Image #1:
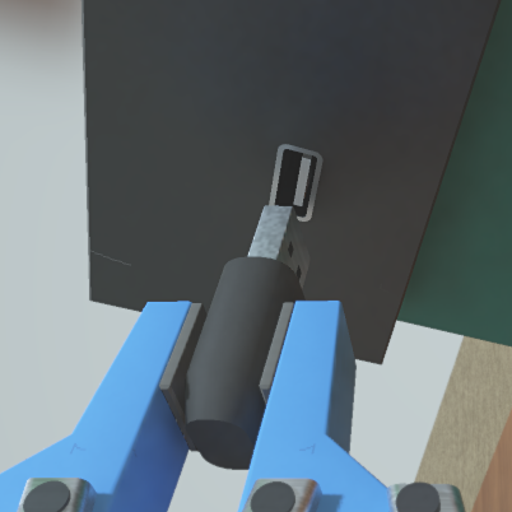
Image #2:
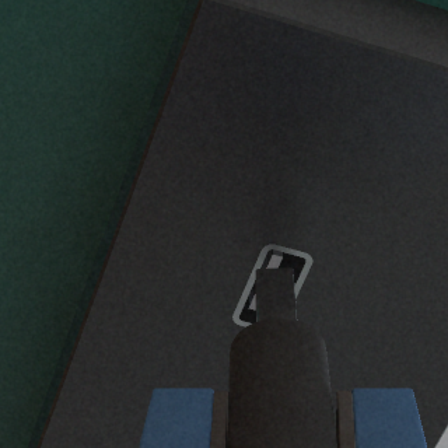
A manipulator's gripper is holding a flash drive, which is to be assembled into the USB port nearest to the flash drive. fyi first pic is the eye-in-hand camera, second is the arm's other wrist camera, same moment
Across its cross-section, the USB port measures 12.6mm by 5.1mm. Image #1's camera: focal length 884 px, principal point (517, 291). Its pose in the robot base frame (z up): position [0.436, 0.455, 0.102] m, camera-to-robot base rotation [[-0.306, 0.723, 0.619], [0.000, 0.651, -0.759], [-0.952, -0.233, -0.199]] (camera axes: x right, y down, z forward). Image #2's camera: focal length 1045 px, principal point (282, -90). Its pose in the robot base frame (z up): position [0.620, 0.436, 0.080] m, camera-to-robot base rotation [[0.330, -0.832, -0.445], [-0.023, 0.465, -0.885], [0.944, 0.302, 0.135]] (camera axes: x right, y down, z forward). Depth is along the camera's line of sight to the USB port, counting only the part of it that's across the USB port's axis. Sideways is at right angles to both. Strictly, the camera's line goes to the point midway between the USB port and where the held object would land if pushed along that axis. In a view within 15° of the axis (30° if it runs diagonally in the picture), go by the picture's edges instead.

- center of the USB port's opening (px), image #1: (295, 184)
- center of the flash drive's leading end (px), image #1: (288, 232)
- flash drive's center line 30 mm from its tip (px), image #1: (237, 401)
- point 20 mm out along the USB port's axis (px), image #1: (266, 272)
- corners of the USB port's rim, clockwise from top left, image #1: (283, 147), (318, 156), (305, 218), (273, 210)
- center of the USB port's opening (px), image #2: (272, 289)
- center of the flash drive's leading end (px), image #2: (274, 309)
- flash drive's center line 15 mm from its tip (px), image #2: (279, 402)
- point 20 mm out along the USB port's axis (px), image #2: (270, 422)
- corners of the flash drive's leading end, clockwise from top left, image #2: (255, 267), (293, 266), (293, 350), (256, 351)
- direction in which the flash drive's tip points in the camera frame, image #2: [-0.04, -0.30, 0.95]
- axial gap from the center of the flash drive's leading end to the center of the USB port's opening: 7.1 mm
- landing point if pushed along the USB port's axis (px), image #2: (274, 266)
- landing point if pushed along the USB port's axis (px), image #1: (297, 203)

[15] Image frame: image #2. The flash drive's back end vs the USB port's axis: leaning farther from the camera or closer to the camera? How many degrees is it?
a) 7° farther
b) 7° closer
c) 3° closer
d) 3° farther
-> b

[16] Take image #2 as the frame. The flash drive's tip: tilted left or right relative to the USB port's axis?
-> left

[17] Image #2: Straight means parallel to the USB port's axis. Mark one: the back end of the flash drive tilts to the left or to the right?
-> right

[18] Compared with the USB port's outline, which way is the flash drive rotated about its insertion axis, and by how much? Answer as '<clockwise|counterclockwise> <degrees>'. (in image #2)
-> counterclockwise 19

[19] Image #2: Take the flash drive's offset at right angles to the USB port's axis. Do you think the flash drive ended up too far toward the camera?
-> Yes
